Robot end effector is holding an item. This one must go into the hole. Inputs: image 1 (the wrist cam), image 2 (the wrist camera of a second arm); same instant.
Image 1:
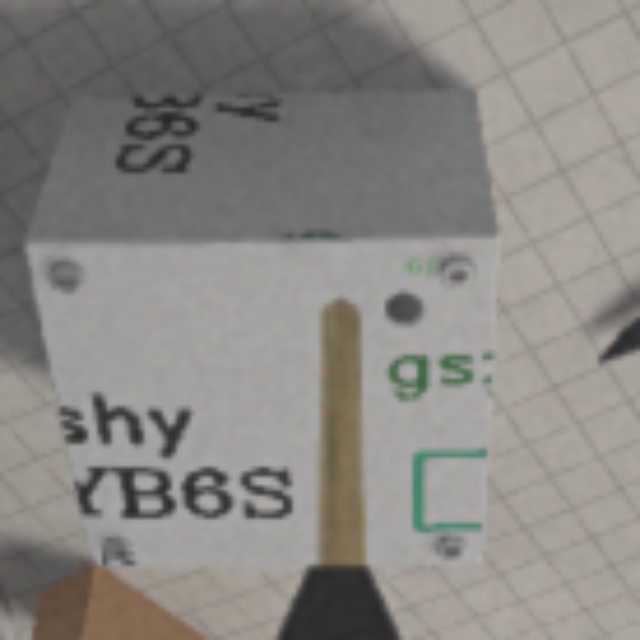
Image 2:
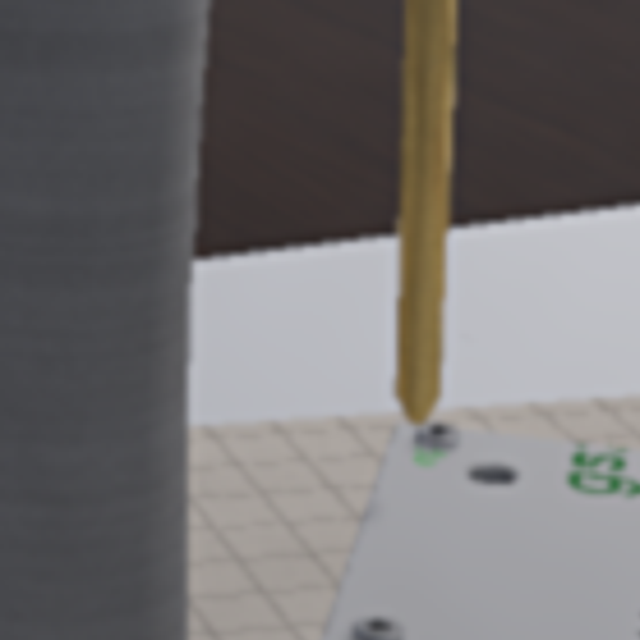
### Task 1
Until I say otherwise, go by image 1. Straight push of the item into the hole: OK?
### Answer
Not yet. Tilt the item's back end 4° away from the camera, pivoting on its tip. Shift the item 8.5 mm right and 8.1 mm away from the camera. Then slide it straight in.
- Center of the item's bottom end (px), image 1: (340, 303)
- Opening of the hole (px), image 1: (403, 310)
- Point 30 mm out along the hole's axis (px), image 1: (410, 461)
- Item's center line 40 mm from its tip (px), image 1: (341, 512)
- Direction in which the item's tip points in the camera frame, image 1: [0.00, -0.39, 0.92]
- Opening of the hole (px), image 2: (491, 473)
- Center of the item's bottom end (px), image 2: (417, 421)
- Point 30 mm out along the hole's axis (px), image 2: (520, 221)
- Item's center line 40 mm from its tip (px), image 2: (428, 64)
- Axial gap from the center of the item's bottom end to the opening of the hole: 8.6 mm
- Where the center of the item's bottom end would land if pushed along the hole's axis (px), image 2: (409, 493)
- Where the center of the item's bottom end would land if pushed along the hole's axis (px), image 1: (341, 264)

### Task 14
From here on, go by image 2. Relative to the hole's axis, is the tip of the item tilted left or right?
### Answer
Right

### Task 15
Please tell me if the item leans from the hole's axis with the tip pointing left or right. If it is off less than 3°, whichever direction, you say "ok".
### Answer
Right
